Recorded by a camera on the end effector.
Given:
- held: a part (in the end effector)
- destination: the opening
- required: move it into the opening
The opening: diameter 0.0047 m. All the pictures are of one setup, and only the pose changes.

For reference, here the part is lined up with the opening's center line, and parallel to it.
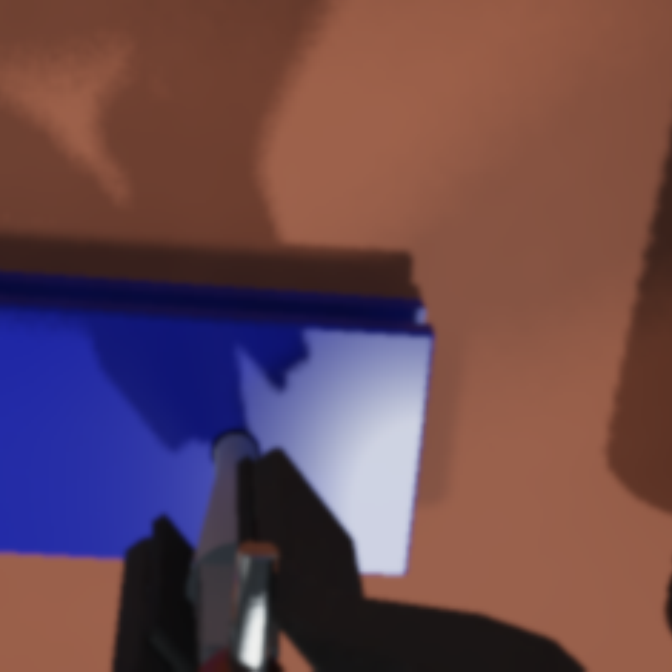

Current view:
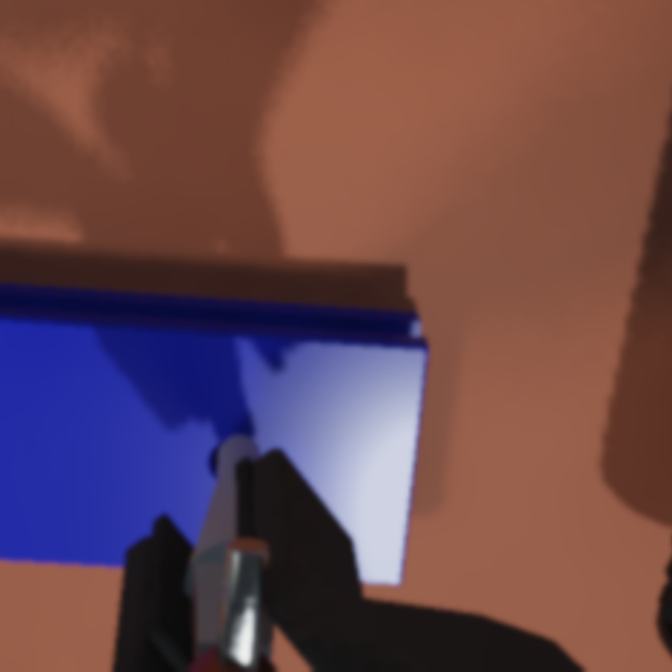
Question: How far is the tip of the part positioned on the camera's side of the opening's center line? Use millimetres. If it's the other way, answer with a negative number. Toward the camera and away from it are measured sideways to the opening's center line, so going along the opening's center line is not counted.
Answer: 2.0

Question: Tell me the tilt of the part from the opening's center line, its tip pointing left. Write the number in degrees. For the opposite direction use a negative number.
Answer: -1

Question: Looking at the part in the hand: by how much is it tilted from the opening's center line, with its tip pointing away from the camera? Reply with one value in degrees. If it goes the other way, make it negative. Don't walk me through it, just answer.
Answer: 0
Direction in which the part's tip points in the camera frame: [-0.02, -0.17, 0.99]

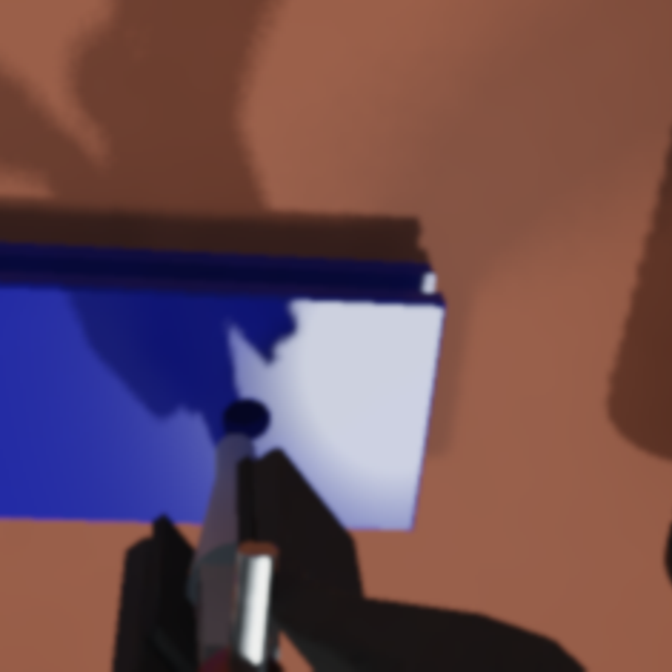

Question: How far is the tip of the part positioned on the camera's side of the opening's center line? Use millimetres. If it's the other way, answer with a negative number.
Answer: -2.7

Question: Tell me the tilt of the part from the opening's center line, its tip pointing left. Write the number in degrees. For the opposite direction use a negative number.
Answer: -2

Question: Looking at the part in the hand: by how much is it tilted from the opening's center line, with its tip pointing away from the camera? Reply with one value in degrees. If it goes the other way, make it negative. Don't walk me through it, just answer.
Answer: 6
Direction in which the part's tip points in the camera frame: [-0.05, -0.18, 0.98]

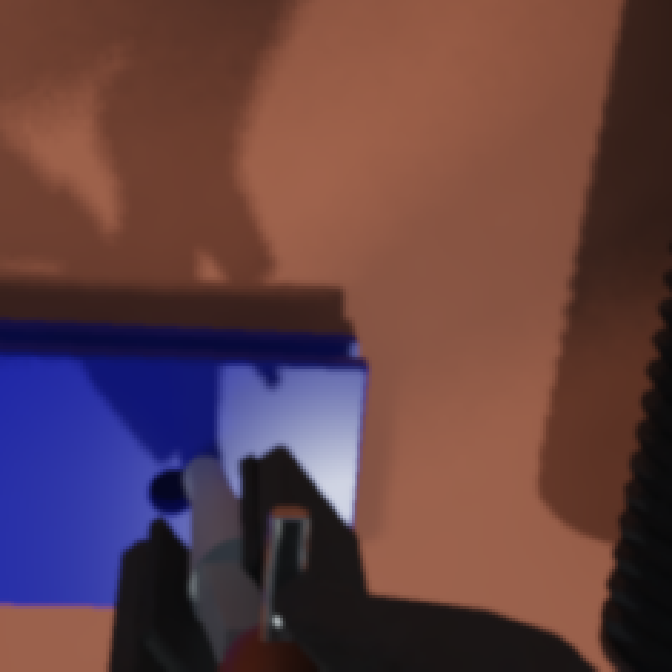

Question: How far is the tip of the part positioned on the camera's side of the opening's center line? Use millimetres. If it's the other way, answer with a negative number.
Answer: 1.5

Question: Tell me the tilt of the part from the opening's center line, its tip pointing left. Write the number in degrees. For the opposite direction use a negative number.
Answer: 5

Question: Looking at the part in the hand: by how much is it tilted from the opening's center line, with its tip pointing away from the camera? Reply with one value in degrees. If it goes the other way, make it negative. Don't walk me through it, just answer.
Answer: 3
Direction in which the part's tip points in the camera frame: [-0.20, -0.07, 0.98]

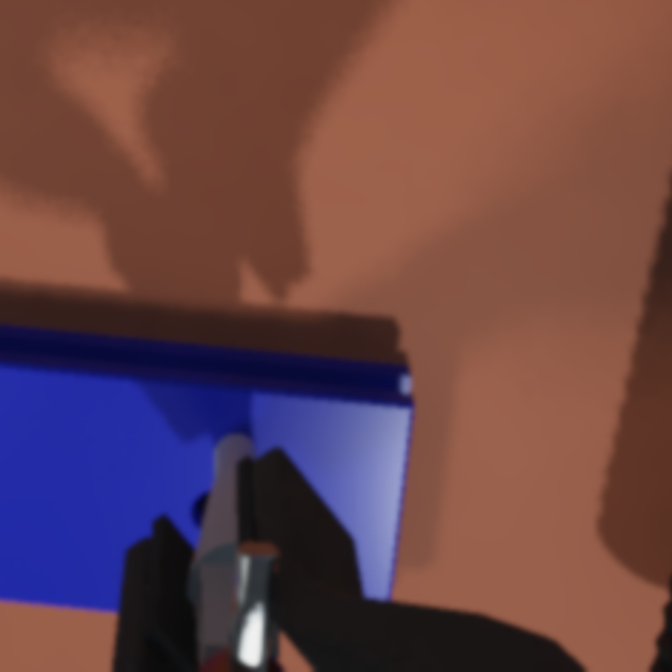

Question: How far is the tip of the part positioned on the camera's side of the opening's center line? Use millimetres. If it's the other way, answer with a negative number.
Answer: 7.0

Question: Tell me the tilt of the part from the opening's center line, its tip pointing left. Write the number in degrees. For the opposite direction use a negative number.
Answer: 5

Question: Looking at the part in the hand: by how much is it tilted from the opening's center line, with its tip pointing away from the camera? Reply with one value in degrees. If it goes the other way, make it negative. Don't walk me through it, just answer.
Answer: 1
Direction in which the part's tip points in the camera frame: [-0.05, -0.18, 0.98]

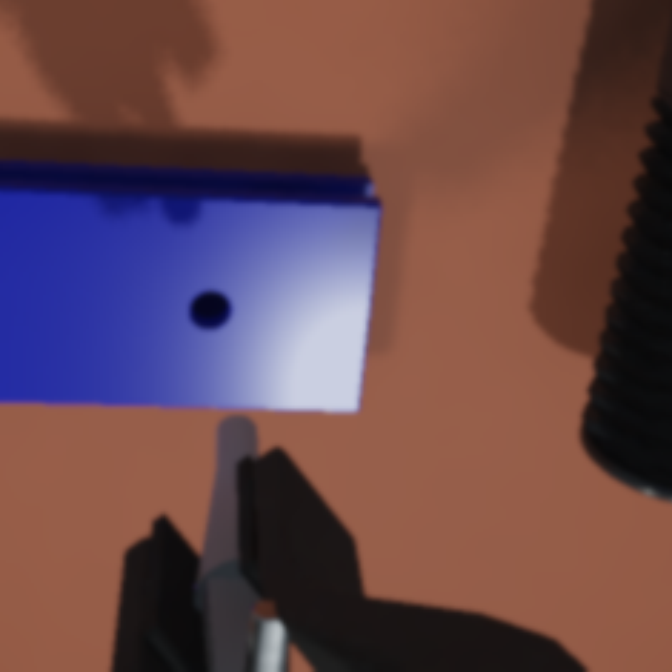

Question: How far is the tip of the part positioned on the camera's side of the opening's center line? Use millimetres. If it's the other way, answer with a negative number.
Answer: -1.7

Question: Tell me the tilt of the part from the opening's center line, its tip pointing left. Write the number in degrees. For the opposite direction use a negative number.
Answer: -2

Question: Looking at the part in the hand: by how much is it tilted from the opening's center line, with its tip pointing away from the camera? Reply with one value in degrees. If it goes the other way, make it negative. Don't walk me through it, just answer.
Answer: -5
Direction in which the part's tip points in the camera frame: [-0.07, -0.33, 0.94]

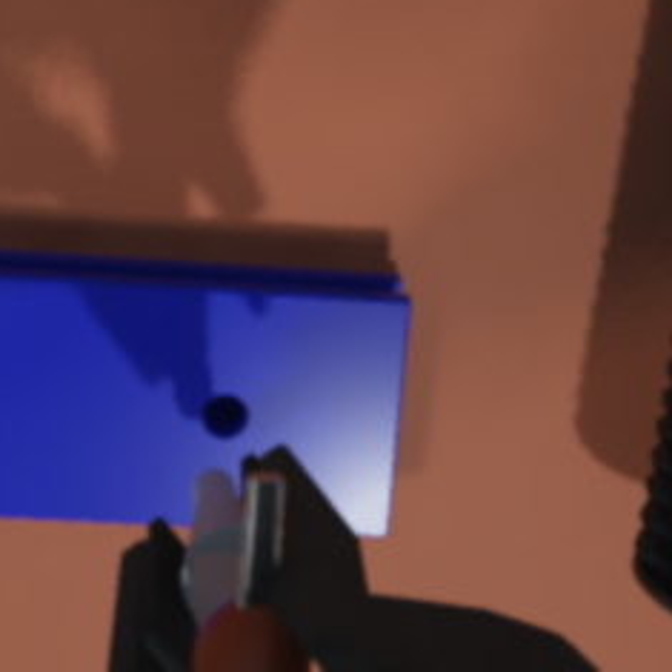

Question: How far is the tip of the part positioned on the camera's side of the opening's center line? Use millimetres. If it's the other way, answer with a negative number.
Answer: -3.6

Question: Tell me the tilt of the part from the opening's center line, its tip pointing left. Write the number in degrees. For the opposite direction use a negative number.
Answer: 4

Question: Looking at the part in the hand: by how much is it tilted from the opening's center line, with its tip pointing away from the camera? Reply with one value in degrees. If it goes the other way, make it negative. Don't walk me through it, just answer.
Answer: 8
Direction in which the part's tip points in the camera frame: [-0.13, 0.02, 0.99]

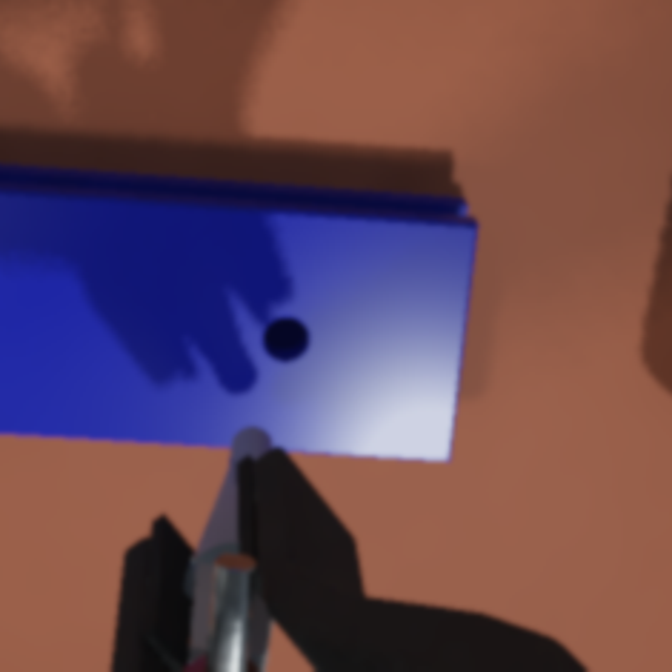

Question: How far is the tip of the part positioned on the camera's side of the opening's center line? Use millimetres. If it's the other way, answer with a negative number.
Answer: -7.7

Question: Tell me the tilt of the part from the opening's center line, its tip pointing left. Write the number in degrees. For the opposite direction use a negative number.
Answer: -5

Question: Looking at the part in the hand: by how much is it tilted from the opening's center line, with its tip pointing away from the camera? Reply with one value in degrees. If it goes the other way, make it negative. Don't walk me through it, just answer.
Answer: -2
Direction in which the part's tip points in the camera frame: [0.04, -0.22, 0.98]
